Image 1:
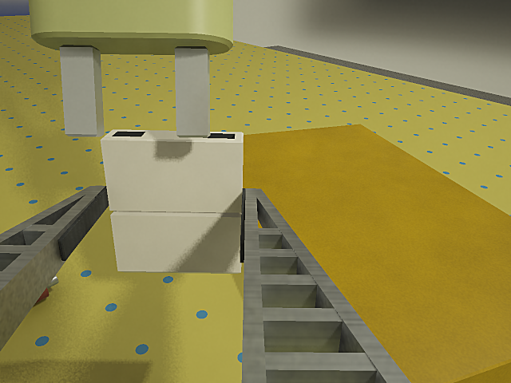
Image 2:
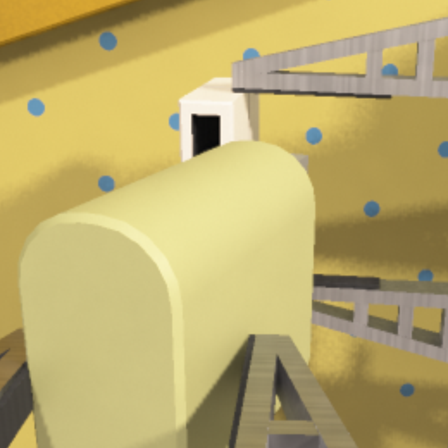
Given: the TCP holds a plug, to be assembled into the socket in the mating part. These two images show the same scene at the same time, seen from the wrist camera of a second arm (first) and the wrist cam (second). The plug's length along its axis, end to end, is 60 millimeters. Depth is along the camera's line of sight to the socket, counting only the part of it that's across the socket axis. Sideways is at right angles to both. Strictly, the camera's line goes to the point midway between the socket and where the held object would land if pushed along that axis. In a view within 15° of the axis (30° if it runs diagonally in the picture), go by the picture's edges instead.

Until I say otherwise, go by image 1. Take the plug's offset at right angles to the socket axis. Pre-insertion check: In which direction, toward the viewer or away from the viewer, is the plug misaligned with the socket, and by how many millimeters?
Toward the viewer, 13.3 mm

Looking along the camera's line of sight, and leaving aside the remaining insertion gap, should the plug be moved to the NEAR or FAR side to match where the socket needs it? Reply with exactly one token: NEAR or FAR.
FAR

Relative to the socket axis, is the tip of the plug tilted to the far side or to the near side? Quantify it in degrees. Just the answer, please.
14 deg to the near side

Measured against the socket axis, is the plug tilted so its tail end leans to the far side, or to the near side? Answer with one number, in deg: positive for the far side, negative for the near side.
+14

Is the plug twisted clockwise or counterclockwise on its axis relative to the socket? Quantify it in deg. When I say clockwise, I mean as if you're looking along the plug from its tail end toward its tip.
0 deg

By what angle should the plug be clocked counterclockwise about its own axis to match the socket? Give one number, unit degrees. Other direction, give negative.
0

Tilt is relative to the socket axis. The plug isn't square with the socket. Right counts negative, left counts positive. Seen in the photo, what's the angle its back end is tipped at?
-2°

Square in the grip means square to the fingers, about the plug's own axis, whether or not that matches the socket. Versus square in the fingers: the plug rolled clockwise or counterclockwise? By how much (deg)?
0 deg

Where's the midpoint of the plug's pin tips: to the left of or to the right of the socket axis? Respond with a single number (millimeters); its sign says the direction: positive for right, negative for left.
-7.6
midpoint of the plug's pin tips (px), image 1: (139, 137)
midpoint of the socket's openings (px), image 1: (174, 134)
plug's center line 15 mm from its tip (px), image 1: (136, 60)
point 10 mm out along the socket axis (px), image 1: (172, 92)
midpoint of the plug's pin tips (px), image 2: (294, 241)
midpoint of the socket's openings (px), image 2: (207, 205)
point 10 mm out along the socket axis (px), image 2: (196, 220)
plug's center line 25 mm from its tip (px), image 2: (235, 289)
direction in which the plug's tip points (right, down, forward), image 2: [0.29, -0.39, 0.88]
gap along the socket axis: 3.5 mm
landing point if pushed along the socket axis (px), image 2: (296, 235)
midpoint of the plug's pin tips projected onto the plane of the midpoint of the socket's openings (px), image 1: (141, 153)
